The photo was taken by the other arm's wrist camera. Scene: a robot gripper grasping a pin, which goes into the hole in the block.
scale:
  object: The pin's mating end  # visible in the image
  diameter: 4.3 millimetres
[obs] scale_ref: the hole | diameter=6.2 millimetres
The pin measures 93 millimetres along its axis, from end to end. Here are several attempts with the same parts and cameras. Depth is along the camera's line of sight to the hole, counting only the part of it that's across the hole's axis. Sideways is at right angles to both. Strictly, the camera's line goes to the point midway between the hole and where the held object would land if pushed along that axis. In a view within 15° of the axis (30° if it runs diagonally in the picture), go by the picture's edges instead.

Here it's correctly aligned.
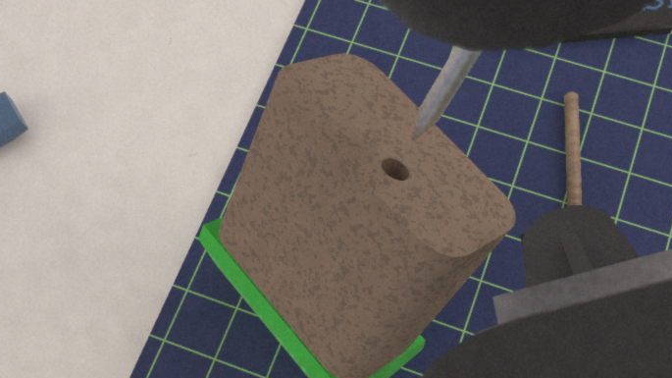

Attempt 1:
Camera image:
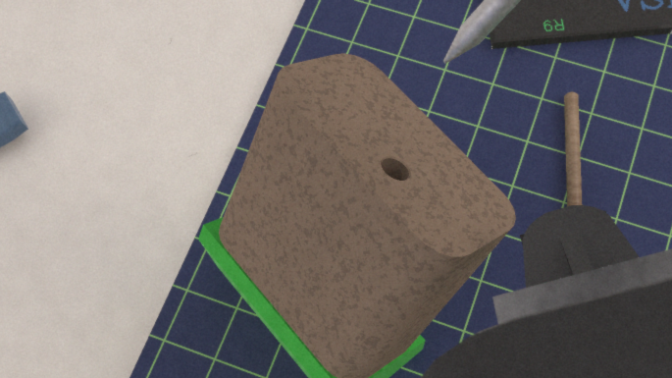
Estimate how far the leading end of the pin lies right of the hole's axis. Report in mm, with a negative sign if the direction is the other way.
-2
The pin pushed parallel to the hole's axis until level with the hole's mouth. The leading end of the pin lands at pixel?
(382, 167)
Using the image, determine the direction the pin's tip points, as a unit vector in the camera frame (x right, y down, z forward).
[-0.58, 0.51, 0.63]

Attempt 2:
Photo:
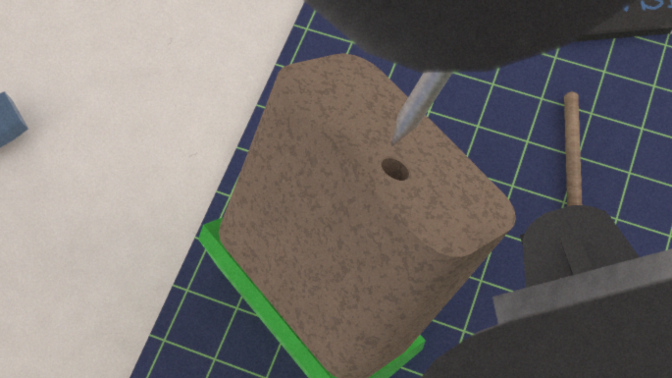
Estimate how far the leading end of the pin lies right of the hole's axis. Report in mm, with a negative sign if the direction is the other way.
-3
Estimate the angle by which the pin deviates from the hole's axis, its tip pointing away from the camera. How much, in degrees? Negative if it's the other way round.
-2
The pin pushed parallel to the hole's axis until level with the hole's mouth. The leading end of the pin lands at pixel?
(378, 168)
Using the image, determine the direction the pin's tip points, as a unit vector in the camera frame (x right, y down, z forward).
[-0.42, 0.59, 0.69]
